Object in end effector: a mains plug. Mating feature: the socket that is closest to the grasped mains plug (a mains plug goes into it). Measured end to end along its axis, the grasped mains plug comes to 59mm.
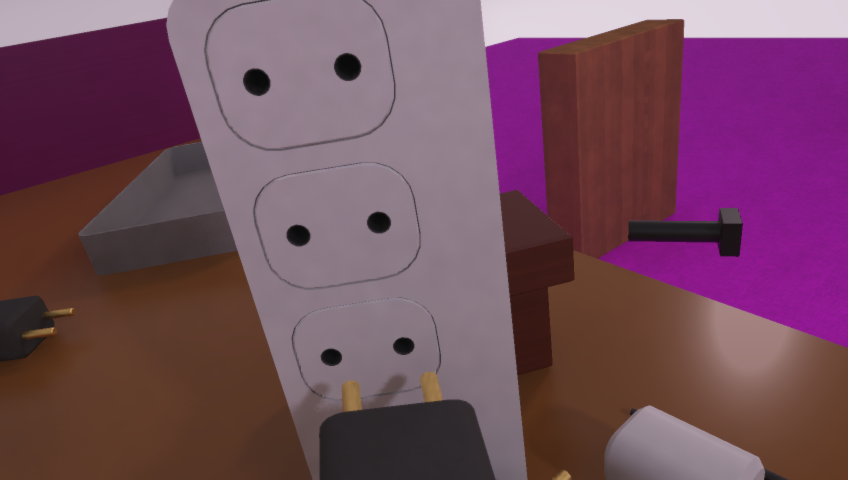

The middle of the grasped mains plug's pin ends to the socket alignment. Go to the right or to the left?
left
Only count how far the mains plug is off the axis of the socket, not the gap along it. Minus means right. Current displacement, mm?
-5.8 mm
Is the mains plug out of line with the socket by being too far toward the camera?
No
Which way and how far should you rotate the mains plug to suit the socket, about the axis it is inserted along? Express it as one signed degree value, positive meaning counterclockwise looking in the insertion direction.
+7.9°
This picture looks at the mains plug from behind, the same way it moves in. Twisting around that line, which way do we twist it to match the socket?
Counterclockwise.
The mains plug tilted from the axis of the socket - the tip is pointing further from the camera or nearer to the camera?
nearer
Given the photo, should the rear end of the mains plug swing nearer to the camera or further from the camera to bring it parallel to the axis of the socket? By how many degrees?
5.3° nearer
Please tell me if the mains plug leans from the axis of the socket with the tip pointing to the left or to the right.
left
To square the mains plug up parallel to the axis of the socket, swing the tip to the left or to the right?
right
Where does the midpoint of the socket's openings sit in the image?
(367, 351)
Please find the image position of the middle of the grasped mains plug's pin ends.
(389, 381)
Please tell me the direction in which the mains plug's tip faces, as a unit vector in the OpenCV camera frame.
[-0.15, -0.51, 0.84]
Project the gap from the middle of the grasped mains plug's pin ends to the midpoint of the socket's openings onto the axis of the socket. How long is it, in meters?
0.0107 m
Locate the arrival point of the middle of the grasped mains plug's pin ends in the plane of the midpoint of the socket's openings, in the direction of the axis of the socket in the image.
(389, 354)
